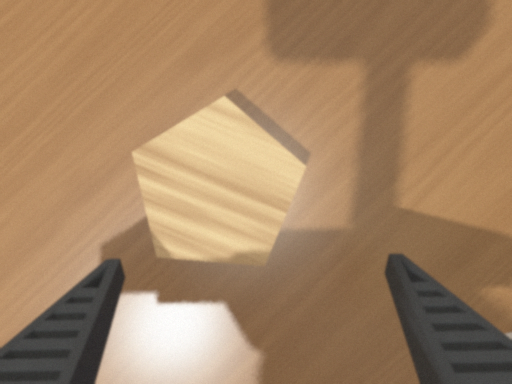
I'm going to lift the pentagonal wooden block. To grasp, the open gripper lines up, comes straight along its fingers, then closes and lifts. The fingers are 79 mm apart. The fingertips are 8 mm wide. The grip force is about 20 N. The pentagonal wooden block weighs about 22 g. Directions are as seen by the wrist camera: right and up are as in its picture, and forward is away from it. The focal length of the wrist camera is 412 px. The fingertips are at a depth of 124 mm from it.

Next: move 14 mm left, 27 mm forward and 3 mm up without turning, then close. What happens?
It's held firmly, and lifts cleanly.
